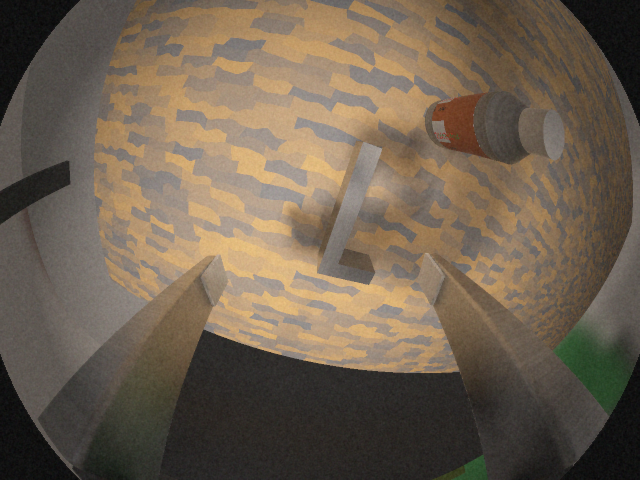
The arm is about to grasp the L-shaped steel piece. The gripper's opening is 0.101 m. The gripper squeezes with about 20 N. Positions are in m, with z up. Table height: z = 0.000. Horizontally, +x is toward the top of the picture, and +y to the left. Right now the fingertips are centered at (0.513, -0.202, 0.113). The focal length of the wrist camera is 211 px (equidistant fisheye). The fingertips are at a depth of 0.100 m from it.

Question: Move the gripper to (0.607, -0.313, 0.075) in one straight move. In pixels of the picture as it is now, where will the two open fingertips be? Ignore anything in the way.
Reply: (427, 92) and (529, 129)

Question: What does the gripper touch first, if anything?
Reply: The bottle
